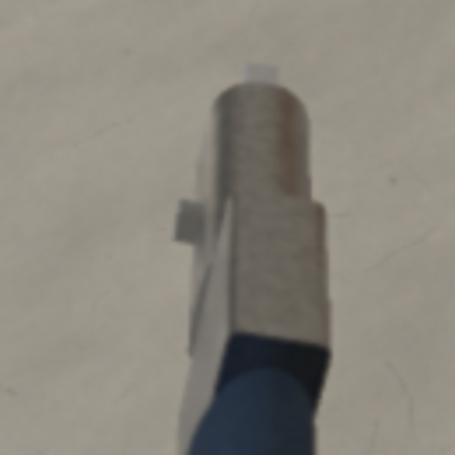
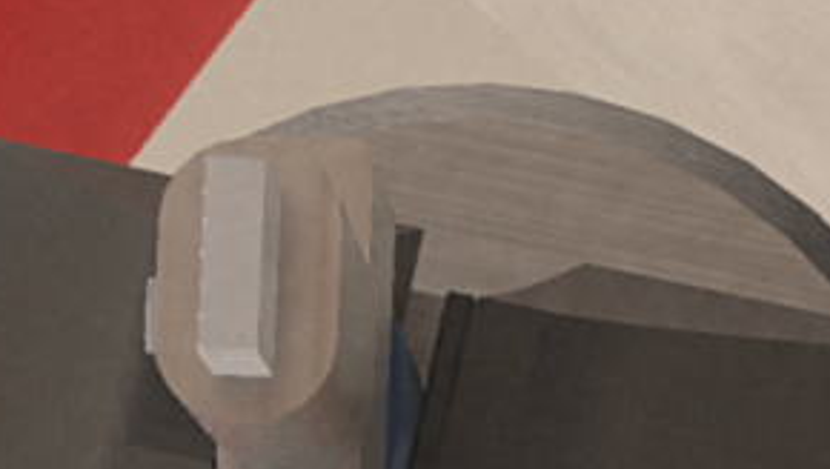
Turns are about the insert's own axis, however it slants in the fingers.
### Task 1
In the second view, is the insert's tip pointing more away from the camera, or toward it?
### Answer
Toward

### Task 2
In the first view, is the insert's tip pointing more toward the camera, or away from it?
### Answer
Away

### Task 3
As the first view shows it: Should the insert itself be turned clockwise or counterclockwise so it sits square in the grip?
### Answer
Counterclockwise

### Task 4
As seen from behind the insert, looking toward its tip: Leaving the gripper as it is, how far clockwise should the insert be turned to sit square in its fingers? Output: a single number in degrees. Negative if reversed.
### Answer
-11
